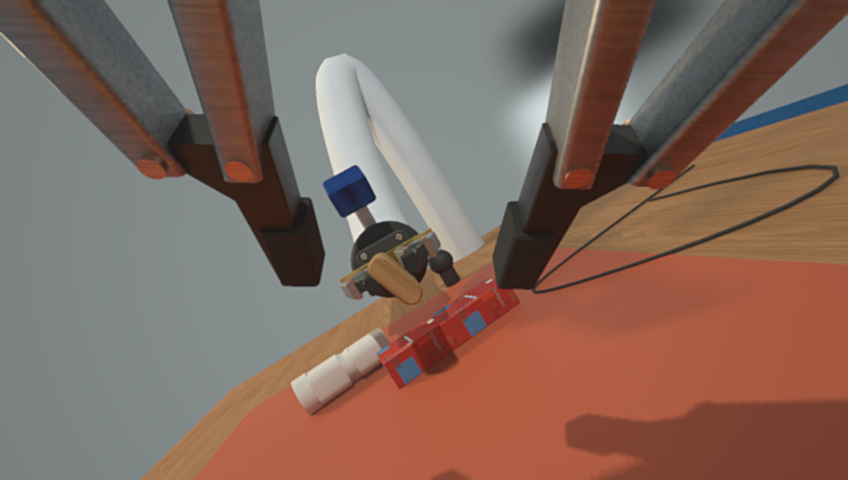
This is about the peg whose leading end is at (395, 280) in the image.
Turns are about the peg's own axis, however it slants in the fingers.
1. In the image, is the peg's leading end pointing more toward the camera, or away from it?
Toward
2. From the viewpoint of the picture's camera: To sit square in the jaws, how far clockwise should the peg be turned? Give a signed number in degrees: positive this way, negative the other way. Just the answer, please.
+21
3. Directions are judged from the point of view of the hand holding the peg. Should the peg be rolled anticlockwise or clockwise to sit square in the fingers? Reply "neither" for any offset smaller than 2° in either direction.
Anticlockwise
